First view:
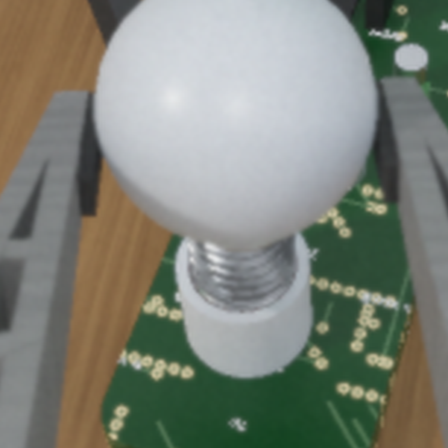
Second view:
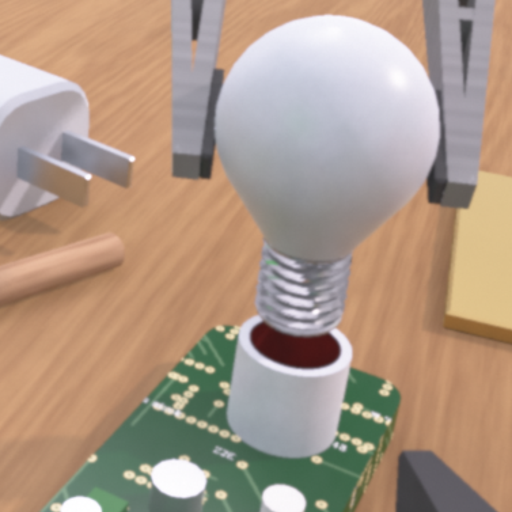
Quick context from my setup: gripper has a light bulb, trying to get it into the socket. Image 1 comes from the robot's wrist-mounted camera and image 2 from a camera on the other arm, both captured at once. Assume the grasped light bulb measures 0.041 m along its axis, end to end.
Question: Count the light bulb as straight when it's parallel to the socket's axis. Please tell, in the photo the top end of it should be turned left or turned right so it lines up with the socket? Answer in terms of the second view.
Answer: right

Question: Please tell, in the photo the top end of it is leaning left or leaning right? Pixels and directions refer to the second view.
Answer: left

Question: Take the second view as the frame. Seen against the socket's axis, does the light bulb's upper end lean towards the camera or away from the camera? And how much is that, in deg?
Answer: towards, 4°

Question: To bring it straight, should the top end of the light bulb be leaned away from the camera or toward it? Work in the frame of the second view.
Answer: Lean it 4 degrees away from the camera.

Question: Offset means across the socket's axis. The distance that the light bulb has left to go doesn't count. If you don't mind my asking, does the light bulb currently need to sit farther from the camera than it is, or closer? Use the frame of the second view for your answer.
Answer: closer

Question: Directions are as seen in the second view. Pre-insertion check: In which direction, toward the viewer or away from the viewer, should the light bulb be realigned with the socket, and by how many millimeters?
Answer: Toward the viewer, 2.5 mm

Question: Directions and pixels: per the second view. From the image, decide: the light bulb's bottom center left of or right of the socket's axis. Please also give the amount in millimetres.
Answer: left, 0.3 mm
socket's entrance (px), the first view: [242, 263]
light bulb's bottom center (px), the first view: [242, 268]
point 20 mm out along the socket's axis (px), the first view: [232, 162]
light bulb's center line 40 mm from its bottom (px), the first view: [232, 16]
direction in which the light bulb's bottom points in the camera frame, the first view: [0.01, 0.69, 0.73]
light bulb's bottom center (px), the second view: [298, 312]
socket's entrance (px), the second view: [295, 342]
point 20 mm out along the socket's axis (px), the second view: [319, 209]
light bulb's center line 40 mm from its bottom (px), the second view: [338, 31]
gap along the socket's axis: 3.2 mm
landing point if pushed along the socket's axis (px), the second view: [294, 332]
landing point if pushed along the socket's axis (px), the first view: [244, 283]

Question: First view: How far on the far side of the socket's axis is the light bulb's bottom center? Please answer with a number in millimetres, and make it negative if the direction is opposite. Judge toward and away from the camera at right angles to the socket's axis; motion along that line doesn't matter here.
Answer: -2.5

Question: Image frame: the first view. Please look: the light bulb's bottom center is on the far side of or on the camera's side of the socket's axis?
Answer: camera's side
